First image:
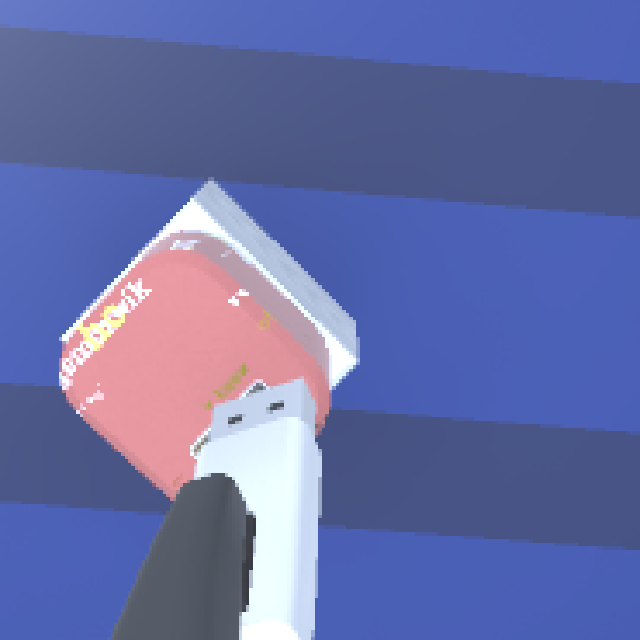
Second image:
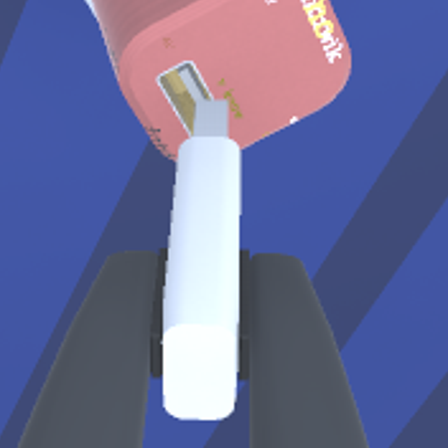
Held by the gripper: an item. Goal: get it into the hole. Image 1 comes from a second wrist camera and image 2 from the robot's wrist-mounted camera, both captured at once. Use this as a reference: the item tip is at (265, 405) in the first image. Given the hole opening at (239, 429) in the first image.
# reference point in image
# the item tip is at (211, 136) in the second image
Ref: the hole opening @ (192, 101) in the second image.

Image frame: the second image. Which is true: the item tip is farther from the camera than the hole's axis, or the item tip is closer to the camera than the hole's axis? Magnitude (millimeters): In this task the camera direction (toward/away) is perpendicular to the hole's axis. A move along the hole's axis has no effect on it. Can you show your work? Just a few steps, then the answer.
The second image: tip at (211, 136), hole at (192, 101)
The first image: tip at (265, 405), hole at (239, 429)
Let g be the gap along the axis, d the offset away from the second image's camera, and s the offset to the right in the second image
s ≈ 0.6 mm
In the second image it looks 5.6 mm out along the axis: 0.59 g + 0.81 d = 5.6
In the first image it looks -3.6 mm out along the axis: 0.24 g - 0.78 d - 0.57 s = -3.6
Solving: g = 2.6 mm, d = 5.0 mm
Answer: farther, 5.0 mm
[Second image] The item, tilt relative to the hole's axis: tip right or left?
right
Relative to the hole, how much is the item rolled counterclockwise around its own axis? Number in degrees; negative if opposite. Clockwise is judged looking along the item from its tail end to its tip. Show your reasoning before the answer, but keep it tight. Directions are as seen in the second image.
Across its tip, its midline runs from (195, 136) to (227, 137)
Matched to the hole, that would run from (197, 142) to (226, 131)
So it's rolled about 25° clockwise
Answer: -25
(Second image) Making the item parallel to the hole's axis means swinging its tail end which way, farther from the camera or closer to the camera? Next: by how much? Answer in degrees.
farther, 11°
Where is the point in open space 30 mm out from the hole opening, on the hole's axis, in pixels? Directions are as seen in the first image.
(222, 494)
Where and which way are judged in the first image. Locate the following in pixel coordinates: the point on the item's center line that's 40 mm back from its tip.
(245, 595)
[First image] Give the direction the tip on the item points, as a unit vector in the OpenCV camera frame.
[-0.01, -0.56, 0.83]
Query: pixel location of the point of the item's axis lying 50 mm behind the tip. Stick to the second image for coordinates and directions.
(199, 367)
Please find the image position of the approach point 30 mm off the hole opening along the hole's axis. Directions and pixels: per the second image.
(247, 236)
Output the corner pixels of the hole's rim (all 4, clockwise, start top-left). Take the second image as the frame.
(157, 77), (189, 60), (225, 124), (194, 140)
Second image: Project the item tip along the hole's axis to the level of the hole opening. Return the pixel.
(207, 126)
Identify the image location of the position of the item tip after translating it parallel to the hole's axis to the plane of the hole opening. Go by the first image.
(266, 400)
